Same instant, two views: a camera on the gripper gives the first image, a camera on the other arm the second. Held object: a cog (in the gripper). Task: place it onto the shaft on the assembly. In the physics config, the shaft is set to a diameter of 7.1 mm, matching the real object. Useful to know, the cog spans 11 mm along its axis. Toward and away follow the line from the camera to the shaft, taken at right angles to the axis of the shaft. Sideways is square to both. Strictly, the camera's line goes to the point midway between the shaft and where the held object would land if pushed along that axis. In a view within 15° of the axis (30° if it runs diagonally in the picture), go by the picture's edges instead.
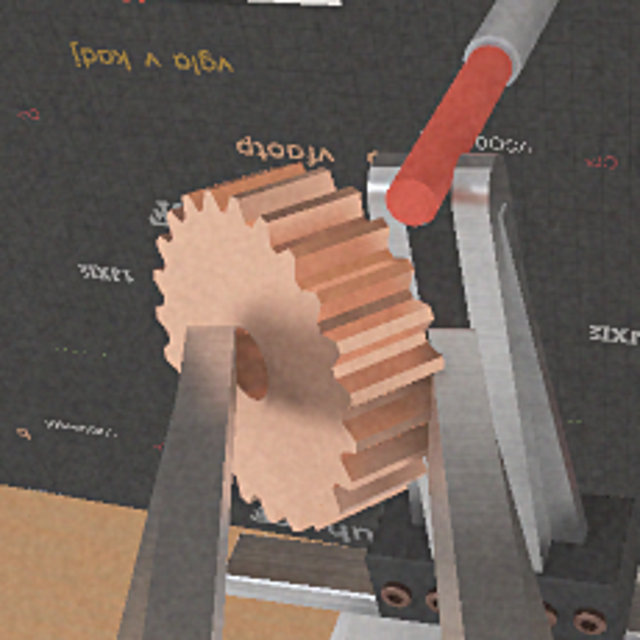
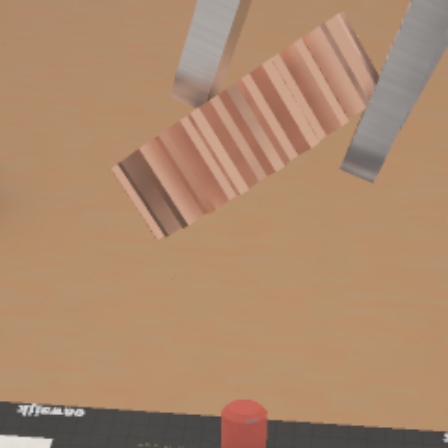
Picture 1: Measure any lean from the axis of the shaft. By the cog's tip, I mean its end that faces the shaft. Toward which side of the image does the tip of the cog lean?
Right
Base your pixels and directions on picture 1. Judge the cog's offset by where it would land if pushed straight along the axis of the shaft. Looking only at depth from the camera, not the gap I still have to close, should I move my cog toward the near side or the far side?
Toward the far side.
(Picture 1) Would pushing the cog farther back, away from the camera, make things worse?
No
